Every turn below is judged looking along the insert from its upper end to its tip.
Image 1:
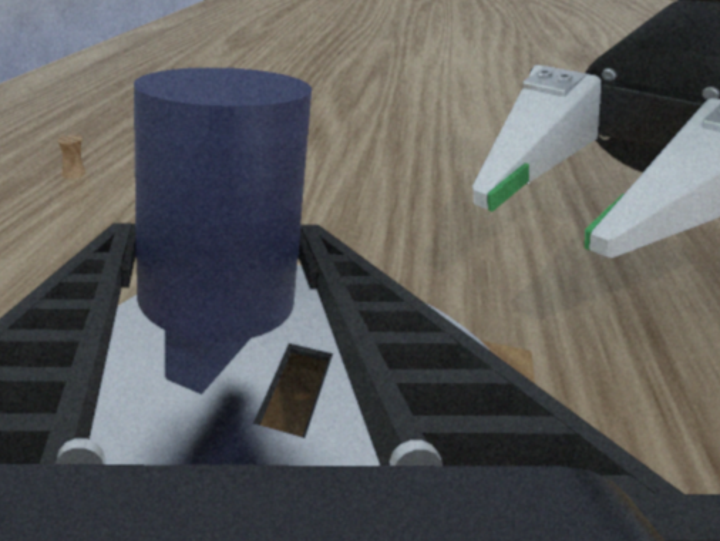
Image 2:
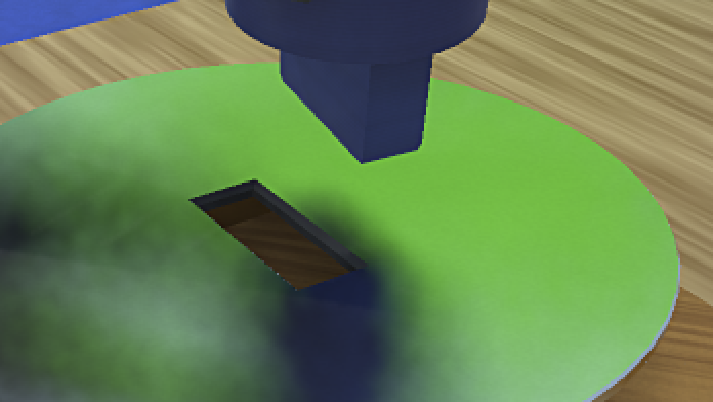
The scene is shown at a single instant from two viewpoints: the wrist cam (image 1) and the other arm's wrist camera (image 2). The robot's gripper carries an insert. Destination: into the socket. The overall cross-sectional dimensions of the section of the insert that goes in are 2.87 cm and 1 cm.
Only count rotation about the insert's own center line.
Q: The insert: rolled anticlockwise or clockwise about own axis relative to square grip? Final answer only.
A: Clockwise

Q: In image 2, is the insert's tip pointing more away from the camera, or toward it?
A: Away
